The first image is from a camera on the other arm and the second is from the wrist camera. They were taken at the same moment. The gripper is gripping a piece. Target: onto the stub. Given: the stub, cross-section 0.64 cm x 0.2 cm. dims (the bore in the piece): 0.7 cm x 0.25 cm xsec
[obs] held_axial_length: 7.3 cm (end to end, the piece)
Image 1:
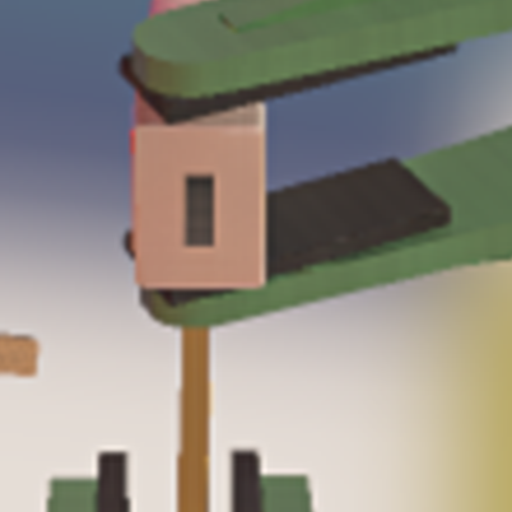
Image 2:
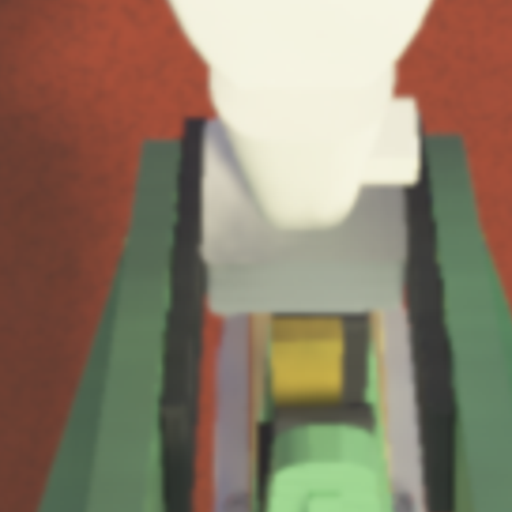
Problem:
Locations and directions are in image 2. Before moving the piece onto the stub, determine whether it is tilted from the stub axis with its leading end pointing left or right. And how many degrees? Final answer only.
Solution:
0.0°

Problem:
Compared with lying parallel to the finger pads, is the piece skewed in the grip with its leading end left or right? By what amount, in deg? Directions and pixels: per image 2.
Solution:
0.0°

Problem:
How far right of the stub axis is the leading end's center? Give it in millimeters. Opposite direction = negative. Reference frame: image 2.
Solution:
0.0

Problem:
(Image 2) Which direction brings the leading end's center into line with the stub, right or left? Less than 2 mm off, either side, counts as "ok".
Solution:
ok
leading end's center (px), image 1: (198, 210)
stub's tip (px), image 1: (196, 365)
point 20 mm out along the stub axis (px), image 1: (200, 211)
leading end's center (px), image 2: (304, 242)
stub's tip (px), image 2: (306, 329)
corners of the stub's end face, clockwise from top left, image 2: (270, 318), (341, 317), (342, 340), (270, 342)
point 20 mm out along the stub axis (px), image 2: (304, 244)
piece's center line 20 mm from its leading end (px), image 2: (302, 136)
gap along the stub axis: 20.1 mm
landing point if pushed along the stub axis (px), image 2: (305, 327)
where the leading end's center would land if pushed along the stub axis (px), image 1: (194, 365)
